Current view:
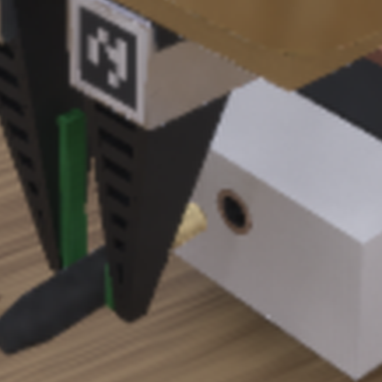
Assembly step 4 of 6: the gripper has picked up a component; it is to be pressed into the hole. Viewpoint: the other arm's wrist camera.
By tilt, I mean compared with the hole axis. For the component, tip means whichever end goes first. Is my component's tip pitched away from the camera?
No.
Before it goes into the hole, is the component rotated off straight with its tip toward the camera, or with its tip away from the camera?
It's rotated with its tip toward the camera.
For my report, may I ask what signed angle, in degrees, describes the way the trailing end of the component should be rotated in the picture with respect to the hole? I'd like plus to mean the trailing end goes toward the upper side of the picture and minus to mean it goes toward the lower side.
+2°
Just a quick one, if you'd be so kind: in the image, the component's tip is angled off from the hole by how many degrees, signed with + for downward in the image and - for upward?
-2°
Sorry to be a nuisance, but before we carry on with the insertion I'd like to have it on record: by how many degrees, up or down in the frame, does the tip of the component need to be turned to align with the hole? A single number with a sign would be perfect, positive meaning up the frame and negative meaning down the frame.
-2°
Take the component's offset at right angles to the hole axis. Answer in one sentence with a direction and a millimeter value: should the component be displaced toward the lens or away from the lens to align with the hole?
It should be displaced 2.8 mm away from the lens.
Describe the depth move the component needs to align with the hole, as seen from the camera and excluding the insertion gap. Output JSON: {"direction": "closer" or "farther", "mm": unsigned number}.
{"direction": "farther", "mm": 2.8}
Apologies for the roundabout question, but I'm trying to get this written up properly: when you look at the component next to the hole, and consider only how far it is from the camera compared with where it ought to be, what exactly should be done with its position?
Move it farther from the camera
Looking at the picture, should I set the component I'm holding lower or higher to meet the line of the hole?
lower
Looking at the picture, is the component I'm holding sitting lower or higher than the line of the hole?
higher
